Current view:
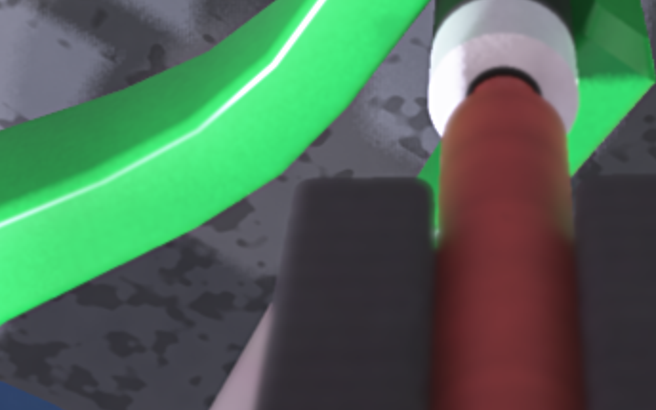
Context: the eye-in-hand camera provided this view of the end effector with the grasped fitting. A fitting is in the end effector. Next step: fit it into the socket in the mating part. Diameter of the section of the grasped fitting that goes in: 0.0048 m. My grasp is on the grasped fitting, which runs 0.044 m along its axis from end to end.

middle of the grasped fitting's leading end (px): (503, 105)
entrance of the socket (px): (503, 100)
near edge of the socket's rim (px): (503, 65)
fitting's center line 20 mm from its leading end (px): (506, 271)
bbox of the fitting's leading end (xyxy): [469, 75, 538, 135]
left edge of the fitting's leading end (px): (469, 106)
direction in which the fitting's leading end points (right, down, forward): [-0.02, -0.57, 0.82]
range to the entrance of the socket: 11.4 cm
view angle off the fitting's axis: 29°
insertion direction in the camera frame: [-0.02, -0.57, 0.82]
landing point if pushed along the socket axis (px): (503, 100)
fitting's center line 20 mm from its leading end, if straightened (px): (506, 271)

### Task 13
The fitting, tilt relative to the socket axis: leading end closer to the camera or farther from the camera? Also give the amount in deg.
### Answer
0°

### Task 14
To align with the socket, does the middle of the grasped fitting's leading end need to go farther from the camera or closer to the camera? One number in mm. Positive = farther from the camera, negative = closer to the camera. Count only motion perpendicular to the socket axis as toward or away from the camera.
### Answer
0
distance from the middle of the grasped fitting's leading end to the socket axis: 0 mm
